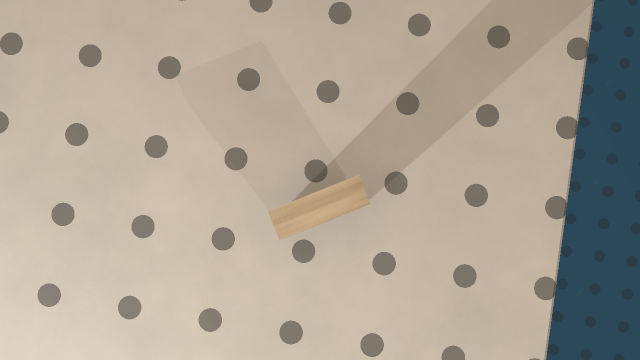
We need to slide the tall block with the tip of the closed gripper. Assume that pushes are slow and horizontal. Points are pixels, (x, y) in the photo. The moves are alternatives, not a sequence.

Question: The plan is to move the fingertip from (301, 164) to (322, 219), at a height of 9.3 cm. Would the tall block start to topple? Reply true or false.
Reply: true

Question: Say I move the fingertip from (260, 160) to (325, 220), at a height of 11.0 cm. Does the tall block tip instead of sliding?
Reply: Yes.
